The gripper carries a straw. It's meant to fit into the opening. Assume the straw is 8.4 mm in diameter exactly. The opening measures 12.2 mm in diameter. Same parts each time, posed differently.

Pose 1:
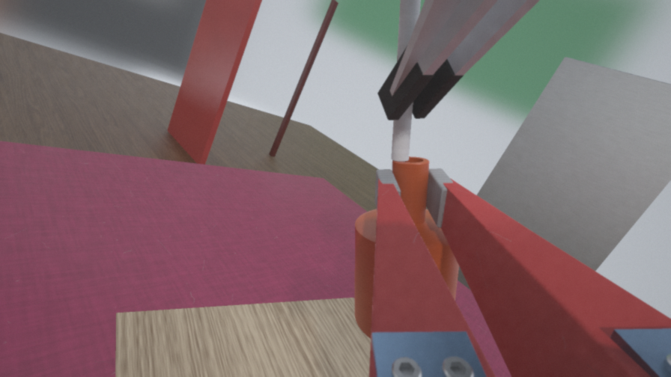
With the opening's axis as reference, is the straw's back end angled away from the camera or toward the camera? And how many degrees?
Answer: toward, 2°
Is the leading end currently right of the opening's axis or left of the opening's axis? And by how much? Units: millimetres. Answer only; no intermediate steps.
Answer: left, 5 mm
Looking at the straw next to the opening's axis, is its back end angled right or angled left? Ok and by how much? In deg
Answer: right, 1°
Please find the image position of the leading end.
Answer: (399, 159)

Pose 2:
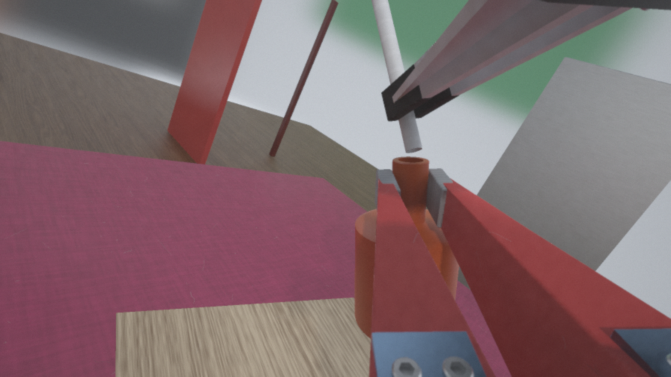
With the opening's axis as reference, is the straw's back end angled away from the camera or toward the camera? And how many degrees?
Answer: away, 24°
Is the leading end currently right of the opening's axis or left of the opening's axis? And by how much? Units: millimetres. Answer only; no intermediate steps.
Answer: right, 1 mm
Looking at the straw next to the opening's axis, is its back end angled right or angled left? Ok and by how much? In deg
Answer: left, 15°
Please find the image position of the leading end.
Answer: (414, 150)

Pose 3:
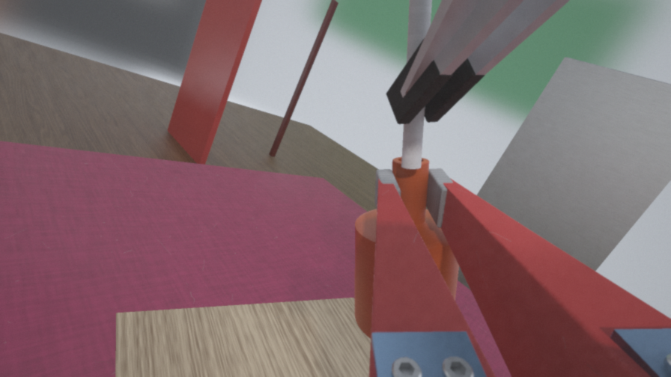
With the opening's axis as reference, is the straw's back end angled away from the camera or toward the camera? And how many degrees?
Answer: 0°
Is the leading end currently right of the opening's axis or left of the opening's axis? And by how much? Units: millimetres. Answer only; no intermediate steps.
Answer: 0 mm
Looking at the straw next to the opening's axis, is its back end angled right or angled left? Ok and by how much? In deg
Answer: 0°
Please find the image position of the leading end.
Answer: (411, 166)

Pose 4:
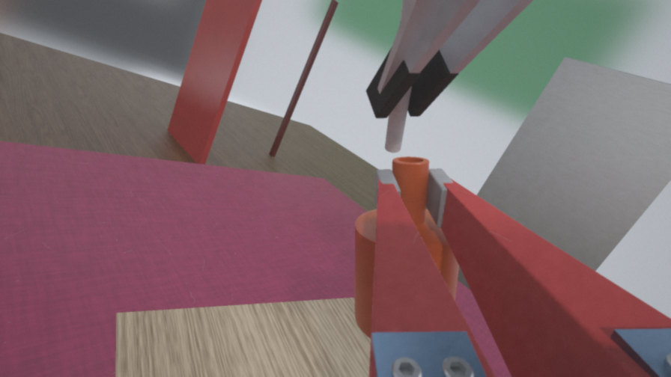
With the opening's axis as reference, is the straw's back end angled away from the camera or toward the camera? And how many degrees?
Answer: toward, 30°
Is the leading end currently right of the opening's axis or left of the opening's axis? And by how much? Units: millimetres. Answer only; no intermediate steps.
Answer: left, 9 mm
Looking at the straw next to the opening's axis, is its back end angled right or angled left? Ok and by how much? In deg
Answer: right, 6°
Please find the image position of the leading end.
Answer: (392, 147)

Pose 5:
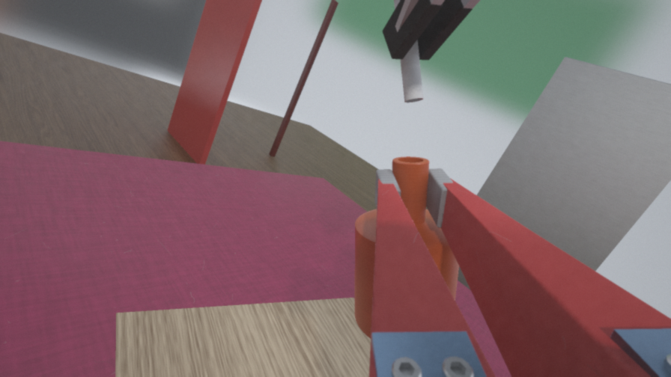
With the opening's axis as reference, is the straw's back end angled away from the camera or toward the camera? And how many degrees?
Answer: away, 12°
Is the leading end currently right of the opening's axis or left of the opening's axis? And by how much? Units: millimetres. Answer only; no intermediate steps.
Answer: 0 mm
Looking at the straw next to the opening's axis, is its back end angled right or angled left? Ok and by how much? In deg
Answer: left, 9°
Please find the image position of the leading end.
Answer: (413, 100)

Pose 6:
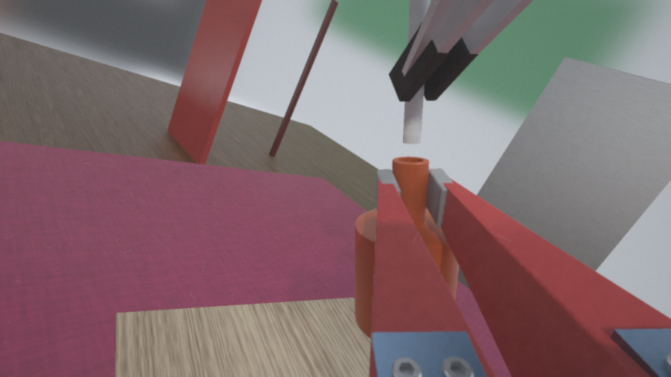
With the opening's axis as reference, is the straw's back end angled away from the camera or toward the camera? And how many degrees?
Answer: 0°
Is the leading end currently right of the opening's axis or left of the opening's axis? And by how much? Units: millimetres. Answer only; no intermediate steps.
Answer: 0 mm
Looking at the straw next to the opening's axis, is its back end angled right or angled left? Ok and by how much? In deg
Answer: 0°
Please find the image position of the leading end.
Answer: (411, 142)

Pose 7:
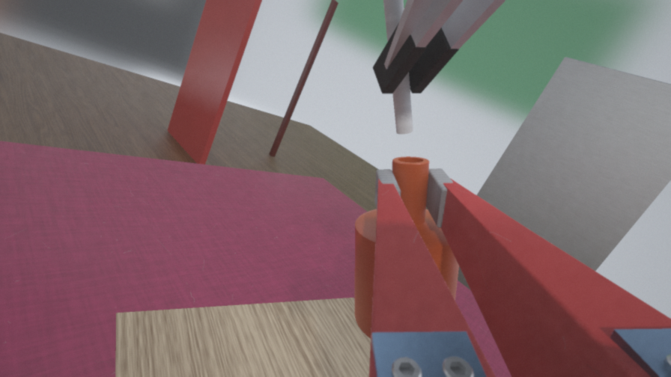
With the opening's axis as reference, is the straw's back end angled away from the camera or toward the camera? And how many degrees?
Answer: toward, 8°
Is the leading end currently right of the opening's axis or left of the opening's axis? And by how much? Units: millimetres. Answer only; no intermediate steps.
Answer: left, 4 mm
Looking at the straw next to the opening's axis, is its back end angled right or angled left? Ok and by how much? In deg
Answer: left, 7°
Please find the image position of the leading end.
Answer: (404, 131)

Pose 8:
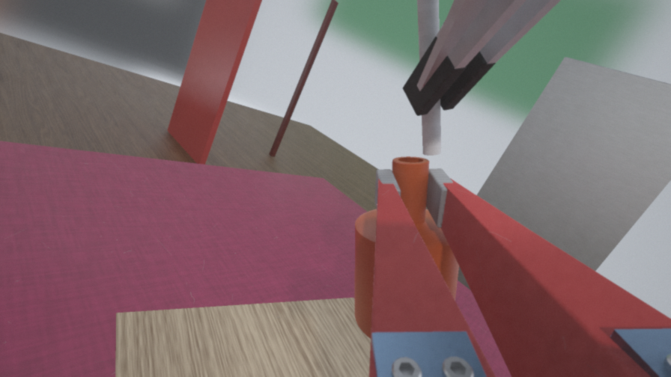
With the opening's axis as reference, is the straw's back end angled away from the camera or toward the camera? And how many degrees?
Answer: toward, 4°
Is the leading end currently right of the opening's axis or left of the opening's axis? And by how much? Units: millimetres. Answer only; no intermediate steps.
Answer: right, 10 mm
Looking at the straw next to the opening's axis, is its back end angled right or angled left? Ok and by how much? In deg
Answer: left, 6°
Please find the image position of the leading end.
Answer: (432, 153)
